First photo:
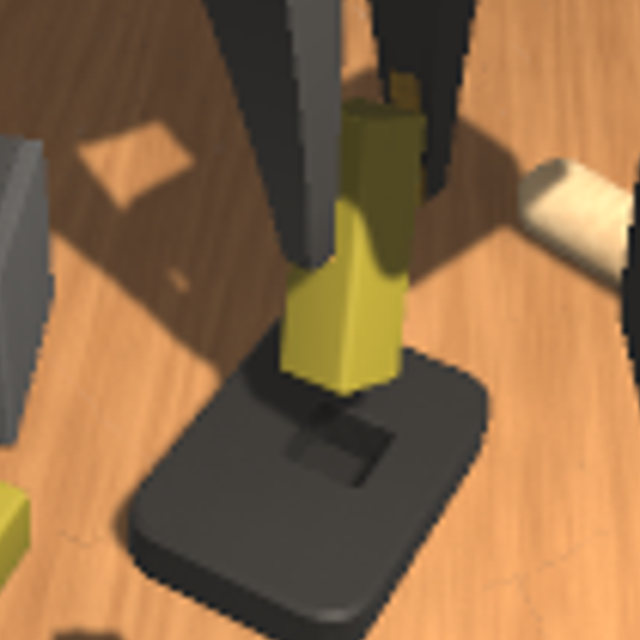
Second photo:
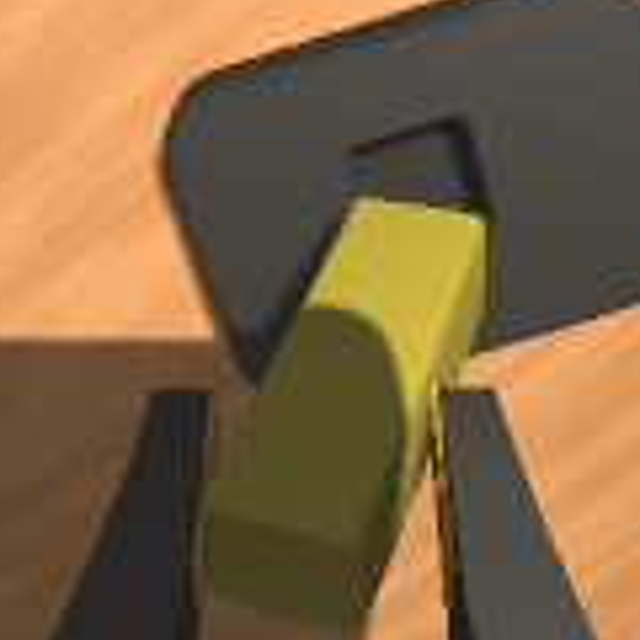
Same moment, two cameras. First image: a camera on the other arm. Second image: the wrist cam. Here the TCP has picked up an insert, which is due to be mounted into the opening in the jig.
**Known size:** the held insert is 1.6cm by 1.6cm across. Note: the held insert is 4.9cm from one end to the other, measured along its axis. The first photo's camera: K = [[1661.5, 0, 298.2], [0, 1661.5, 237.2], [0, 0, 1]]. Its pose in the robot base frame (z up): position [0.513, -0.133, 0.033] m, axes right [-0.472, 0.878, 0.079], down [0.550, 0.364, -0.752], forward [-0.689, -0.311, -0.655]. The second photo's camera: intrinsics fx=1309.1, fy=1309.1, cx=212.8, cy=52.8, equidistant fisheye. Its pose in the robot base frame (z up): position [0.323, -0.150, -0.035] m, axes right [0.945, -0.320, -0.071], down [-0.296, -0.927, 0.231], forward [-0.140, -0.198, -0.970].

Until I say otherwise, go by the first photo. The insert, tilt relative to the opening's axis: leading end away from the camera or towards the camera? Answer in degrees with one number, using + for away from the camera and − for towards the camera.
-26

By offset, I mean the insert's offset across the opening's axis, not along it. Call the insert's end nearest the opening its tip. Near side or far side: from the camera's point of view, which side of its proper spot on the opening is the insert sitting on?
Far side

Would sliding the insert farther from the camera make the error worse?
Yes

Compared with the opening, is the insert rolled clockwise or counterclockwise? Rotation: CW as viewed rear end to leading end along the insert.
Clockwise
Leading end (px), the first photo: (338, 374)
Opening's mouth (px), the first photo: (337, 442)
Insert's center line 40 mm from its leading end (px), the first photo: (360, 157)
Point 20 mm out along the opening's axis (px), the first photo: (348, 366)
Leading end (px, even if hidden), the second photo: (420, 255)
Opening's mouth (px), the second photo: (421, 190)
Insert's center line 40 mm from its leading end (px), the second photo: (310, 507)
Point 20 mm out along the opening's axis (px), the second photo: (435, 248)
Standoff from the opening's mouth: 15 mm
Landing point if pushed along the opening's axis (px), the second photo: (411, 213)
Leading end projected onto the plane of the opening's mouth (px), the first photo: (330, 429)
